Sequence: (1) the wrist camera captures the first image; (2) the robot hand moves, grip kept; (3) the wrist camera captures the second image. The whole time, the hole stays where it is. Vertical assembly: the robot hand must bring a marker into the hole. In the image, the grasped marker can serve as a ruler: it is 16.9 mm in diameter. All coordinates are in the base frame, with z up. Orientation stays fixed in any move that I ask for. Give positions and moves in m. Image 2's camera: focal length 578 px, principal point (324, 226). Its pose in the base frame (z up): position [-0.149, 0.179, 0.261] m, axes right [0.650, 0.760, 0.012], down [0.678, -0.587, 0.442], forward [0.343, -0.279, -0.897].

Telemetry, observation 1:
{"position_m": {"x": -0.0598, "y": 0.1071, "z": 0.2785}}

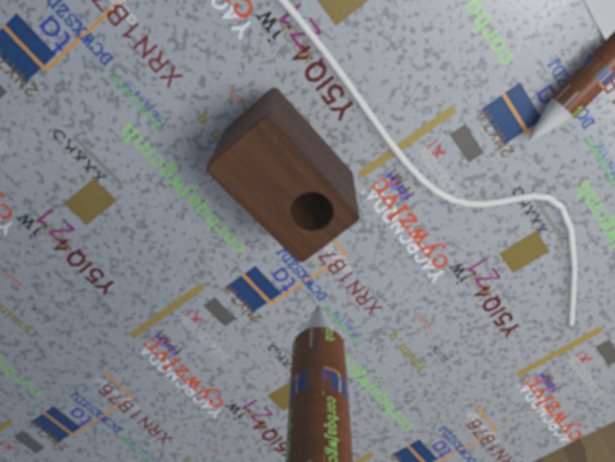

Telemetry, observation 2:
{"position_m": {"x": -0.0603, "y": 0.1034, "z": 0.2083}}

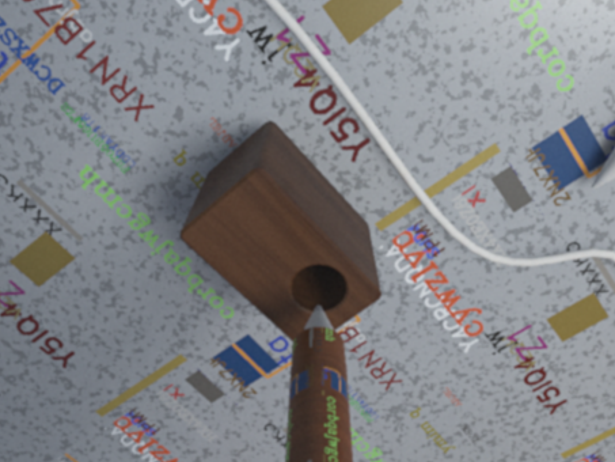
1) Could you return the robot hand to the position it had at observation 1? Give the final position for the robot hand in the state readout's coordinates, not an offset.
{"x": -0.0598, "y": 0.1071, "z": 0.2785}

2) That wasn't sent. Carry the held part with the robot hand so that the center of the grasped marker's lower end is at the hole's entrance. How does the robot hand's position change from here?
{"x": -0.0024, "y": 0.0022, "z": -0.0063}
